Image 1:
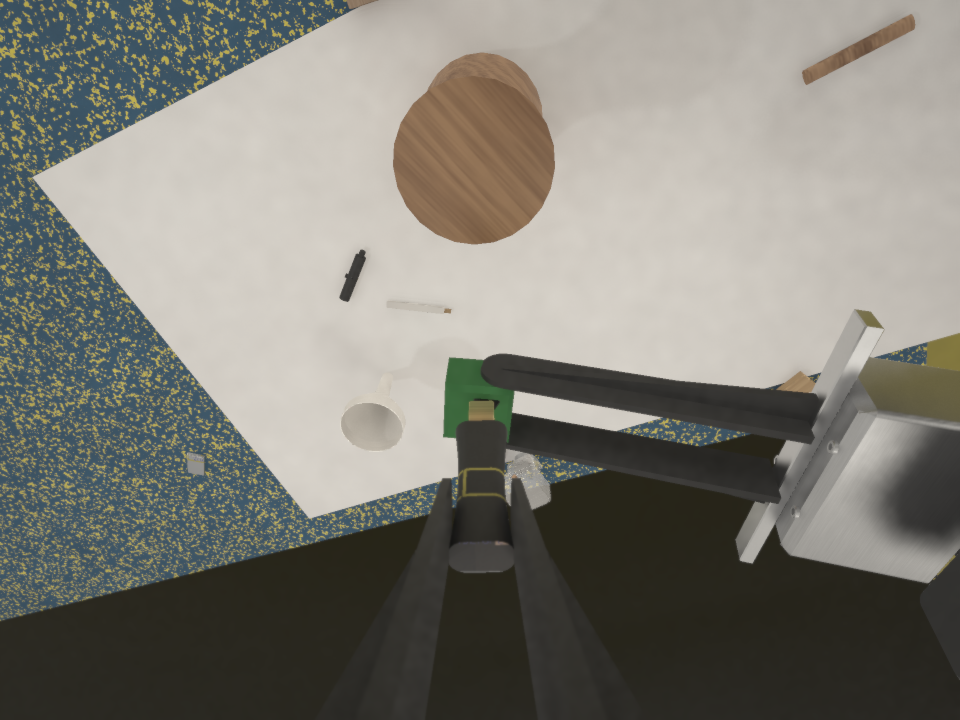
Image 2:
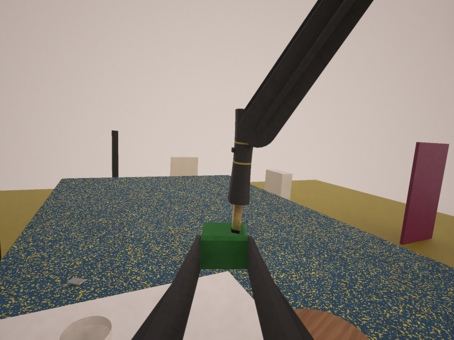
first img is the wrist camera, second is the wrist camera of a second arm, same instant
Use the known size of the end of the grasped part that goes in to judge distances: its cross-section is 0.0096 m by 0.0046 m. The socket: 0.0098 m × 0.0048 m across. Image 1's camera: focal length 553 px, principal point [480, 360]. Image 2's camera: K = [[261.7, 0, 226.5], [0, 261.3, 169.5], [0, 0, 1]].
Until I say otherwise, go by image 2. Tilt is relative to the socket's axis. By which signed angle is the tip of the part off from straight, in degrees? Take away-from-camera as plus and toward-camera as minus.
+2°
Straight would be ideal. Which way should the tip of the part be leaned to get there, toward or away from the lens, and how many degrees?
Toward the lens, 2°
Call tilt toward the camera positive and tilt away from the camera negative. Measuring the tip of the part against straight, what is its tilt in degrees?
-2°
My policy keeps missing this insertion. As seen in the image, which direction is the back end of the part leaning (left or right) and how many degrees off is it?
Right, 4 degrees
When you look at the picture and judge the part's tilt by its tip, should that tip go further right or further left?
The tip should go further right.
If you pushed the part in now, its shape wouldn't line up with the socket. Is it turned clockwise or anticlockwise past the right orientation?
It's turned anticlockwise past it.
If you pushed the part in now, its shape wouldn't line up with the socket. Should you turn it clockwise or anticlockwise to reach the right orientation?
Turn it clockwise.
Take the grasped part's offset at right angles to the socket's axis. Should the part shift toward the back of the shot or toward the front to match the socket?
Toward the front
